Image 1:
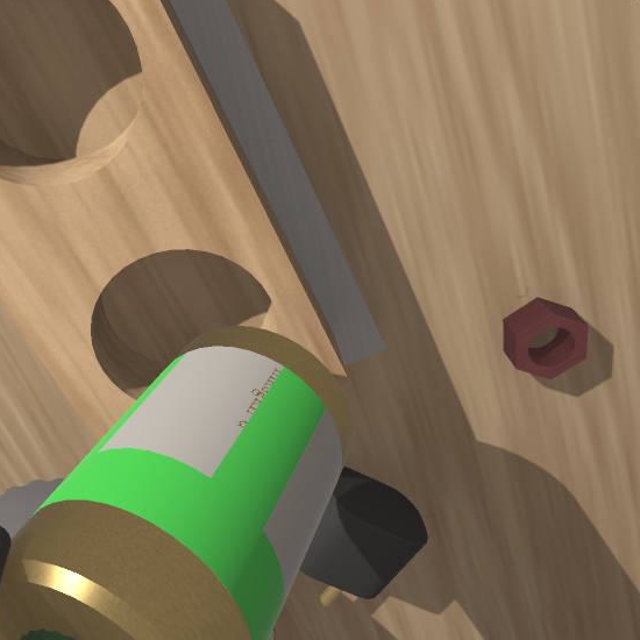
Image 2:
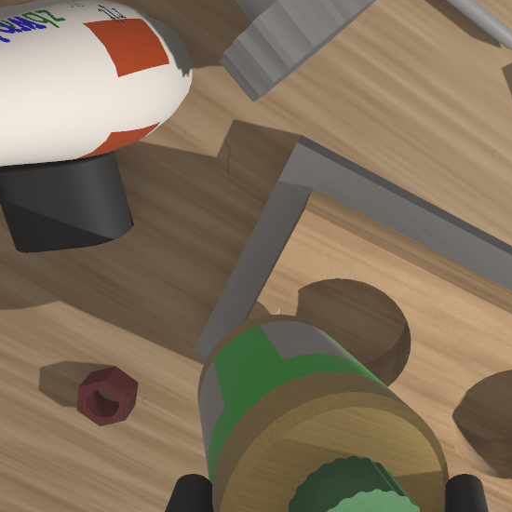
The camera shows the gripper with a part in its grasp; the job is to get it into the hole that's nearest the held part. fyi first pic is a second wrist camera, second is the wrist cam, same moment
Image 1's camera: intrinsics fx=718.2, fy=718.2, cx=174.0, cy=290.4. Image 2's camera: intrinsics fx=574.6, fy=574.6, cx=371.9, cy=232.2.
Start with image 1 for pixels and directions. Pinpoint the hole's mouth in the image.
[184, 335]
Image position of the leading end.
[260, 406]
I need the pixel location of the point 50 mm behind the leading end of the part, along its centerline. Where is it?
[154, 568]
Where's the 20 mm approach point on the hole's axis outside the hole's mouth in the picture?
[182, 381]
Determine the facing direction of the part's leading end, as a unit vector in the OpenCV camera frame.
[0.45, -0.43, 0.78]
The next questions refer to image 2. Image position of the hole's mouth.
[340, 342]
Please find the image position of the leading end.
[273, 384]
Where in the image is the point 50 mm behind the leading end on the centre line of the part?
[313, 458]
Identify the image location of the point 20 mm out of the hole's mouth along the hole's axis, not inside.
[336, 379]
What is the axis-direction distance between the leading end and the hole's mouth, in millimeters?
18 mm
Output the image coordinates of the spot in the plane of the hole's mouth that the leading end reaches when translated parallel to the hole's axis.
[282, 352]
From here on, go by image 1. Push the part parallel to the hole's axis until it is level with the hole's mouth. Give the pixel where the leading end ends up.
[255, 363]
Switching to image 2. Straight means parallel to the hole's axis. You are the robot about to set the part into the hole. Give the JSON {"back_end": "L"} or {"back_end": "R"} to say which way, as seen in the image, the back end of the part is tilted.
{"back_end": "R"}
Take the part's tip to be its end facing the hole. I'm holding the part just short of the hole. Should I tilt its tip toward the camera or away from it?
Toward the camera.
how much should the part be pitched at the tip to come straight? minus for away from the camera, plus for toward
+20°
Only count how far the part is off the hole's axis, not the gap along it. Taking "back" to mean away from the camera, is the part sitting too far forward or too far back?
too far back
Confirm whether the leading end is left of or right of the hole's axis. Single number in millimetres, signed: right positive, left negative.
-18
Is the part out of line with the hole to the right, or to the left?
left
